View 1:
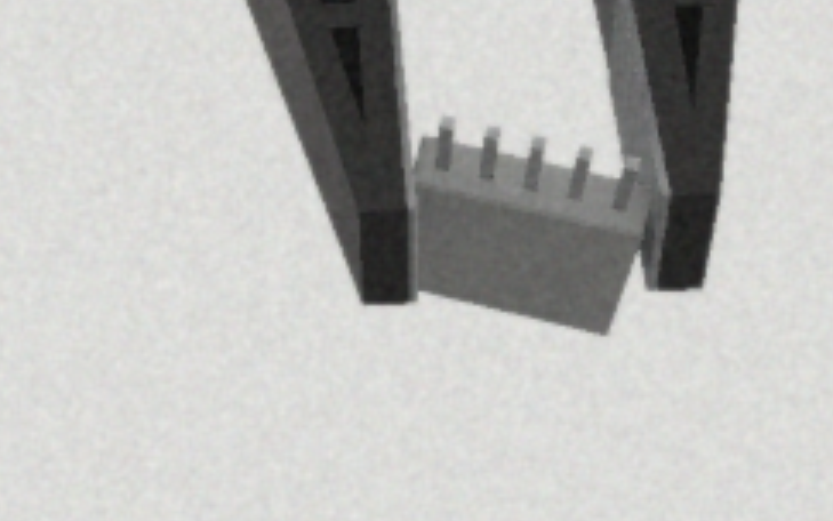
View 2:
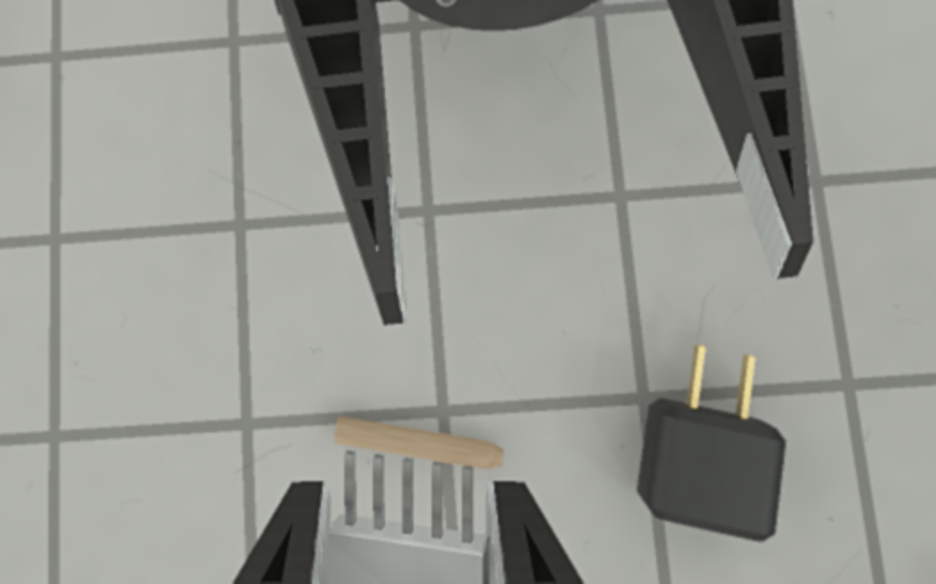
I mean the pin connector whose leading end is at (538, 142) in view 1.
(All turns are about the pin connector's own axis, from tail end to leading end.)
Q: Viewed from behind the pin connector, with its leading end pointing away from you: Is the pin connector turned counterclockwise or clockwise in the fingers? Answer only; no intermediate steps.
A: Counterclockwise
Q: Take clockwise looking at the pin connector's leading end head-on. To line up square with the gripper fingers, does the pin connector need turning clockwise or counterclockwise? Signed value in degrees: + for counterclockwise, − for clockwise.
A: 17
